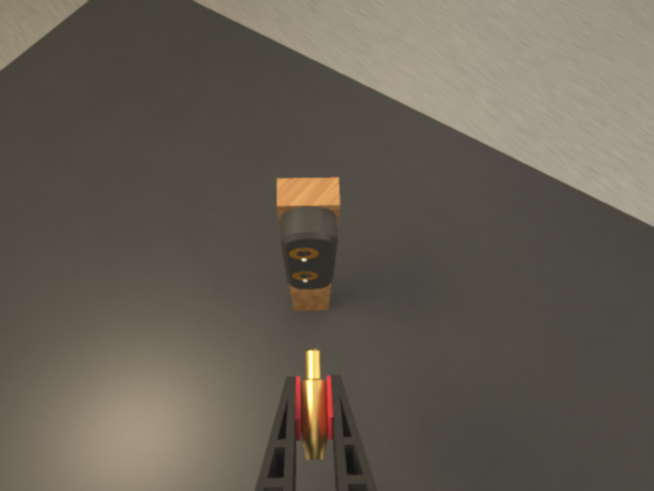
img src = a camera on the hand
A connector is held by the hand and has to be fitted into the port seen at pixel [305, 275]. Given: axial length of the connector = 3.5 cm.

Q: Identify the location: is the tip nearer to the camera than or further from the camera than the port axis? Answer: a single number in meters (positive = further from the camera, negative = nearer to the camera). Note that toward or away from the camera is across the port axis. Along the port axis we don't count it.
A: -0.0247
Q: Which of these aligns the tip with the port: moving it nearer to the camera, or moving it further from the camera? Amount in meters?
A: Further, 0.0247 m
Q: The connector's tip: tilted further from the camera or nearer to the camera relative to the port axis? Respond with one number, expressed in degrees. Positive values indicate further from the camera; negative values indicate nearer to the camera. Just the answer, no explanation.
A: 0
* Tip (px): (312, 349)
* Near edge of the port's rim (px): (305, 273)
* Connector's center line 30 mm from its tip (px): (314, 441)
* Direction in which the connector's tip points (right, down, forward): [-0.03, -0.92, 0.40]
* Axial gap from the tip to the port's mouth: 0.0368 m
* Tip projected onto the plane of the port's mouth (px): (310, 254)
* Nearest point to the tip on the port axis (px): (306, 360)
